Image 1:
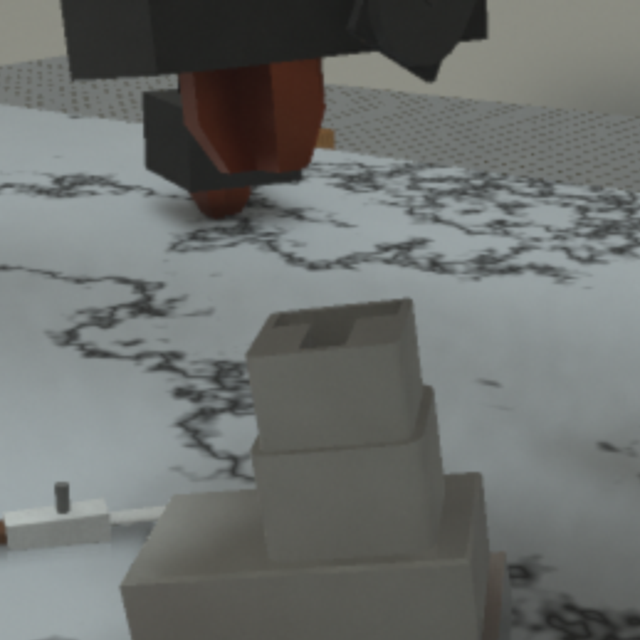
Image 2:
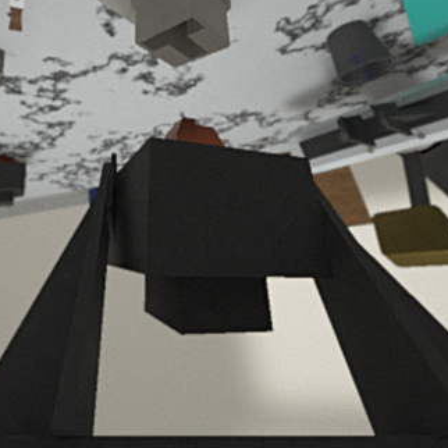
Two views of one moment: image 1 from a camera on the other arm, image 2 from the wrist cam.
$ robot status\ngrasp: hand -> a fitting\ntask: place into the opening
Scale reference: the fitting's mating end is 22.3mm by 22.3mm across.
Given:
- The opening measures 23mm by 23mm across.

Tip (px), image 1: (276, 168)
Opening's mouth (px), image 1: (331, 326)
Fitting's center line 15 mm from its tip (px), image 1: (267, 70)
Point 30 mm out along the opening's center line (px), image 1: (306, 153)
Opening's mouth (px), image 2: (183, 44)
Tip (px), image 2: (192, 126)
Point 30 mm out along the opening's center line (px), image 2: (187, 119)
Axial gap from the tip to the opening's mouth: 29.8 mm
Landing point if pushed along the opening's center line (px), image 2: (188, 56)
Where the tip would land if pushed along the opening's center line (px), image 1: (303, 345)
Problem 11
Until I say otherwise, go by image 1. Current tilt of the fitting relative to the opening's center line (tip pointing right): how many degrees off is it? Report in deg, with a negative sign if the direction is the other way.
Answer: -3
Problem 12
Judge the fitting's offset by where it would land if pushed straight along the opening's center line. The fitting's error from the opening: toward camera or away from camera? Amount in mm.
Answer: Toward camera, 8.5 mm.
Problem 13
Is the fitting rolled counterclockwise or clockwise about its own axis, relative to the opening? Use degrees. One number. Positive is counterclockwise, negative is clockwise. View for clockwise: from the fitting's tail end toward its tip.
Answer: +33
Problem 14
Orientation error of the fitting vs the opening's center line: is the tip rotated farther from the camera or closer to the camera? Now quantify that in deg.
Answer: 5 degrees closer
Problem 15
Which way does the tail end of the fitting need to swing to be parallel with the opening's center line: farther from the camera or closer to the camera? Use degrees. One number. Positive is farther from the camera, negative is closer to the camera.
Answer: -5
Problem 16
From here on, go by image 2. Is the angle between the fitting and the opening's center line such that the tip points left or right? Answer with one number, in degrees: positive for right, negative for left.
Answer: +1
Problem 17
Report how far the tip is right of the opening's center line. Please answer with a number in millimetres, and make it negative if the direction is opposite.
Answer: +1.9
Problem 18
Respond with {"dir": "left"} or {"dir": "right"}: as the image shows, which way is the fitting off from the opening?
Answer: {"dir": "right"}
